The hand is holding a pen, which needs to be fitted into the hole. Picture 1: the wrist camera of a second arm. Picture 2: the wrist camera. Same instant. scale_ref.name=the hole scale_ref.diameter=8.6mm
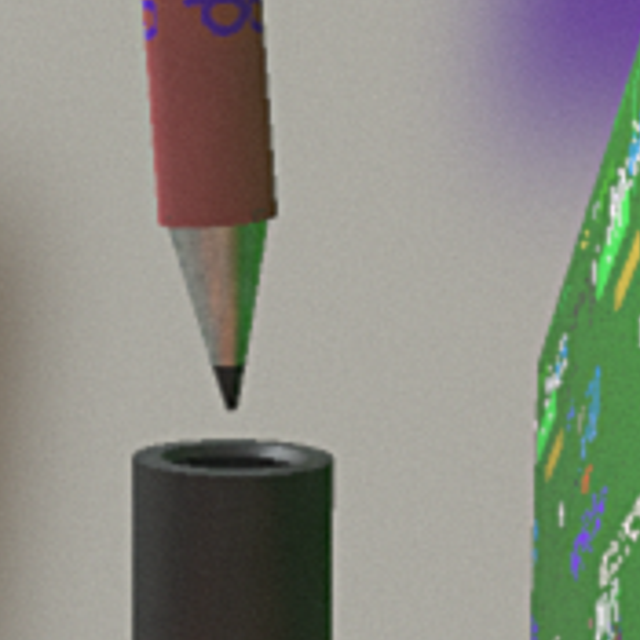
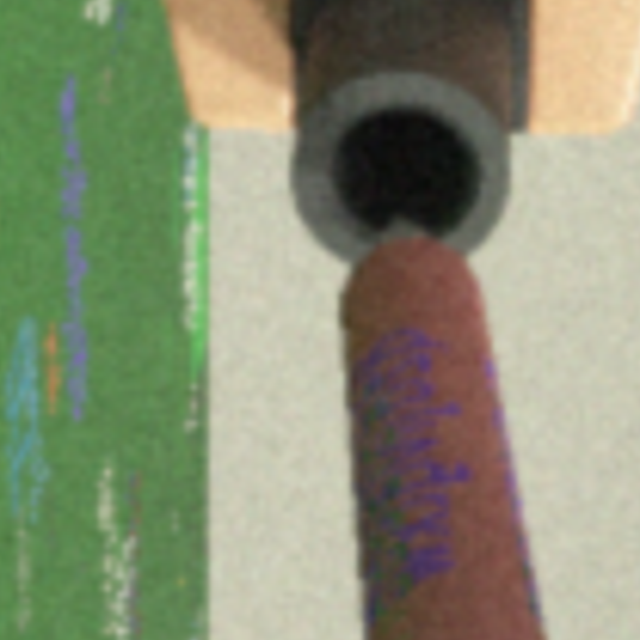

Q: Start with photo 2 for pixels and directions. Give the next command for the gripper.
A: Tilt the pen's rear end 4° left and 3° away from the camera, pivoting on its leading end. Move the pen 1.8 mm toward the camera. Then push it straight in.
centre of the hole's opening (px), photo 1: (233, 456)
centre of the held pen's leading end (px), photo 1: (232, 409)
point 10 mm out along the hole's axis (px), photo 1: (234, 307)
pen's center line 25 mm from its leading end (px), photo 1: (205, 44)
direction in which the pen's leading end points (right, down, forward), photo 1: [0.07, 1.00, 0.03]
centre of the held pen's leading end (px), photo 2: (400, 221)
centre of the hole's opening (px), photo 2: (400, 175)
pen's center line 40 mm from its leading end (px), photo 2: (439, 524)
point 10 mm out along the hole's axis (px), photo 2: (394, 244)
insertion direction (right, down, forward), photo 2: [0.00, -0.23, 0.97]
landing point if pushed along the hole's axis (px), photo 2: (401, 202)
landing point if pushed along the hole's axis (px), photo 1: (231, 451)

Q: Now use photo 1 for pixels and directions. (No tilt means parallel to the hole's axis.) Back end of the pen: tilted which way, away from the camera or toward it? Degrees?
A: Toward the camera, 3°

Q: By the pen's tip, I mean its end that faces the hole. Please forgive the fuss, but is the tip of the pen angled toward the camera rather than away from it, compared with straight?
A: No
